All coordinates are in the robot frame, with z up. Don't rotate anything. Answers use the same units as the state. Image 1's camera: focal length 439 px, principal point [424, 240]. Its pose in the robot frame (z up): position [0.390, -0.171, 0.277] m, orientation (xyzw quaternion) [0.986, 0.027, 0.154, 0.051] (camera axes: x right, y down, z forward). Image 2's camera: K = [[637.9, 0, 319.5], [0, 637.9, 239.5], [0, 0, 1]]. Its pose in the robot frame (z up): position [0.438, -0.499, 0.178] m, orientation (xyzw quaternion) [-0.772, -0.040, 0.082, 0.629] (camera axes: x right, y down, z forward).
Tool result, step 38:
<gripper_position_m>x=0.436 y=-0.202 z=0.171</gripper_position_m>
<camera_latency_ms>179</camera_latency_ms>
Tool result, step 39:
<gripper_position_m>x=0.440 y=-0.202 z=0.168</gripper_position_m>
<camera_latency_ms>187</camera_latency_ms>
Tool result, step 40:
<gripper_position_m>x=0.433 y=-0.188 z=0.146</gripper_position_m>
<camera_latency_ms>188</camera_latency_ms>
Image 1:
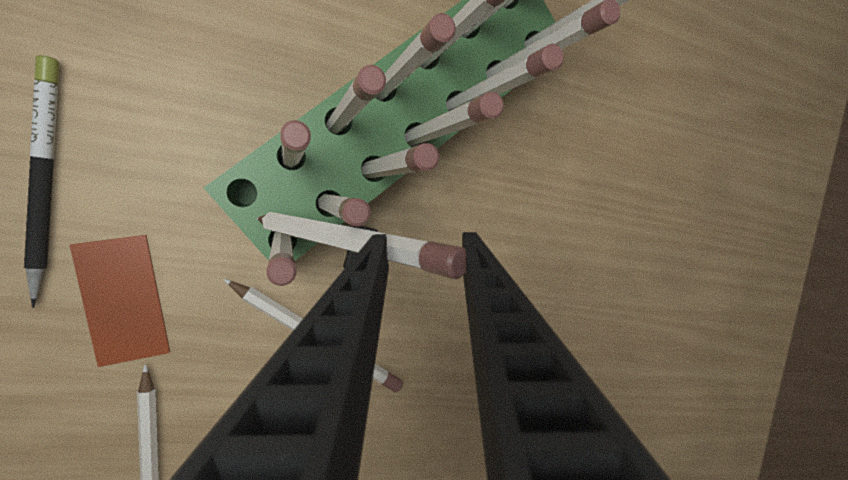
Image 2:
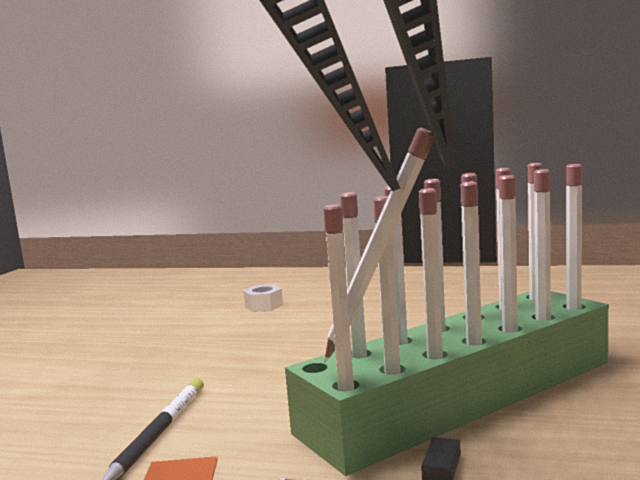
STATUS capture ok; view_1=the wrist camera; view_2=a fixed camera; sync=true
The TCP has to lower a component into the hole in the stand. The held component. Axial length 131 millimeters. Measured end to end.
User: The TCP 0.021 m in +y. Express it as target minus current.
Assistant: x=0.000 y=0.021 z=0.000
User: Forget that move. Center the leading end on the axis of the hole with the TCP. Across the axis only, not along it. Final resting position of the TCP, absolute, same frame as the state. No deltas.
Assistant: x=0.425 y=-0.176 z=0.146
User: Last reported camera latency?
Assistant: 188 ms
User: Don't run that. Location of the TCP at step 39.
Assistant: x=0.440 y=-0.202 z=0.168
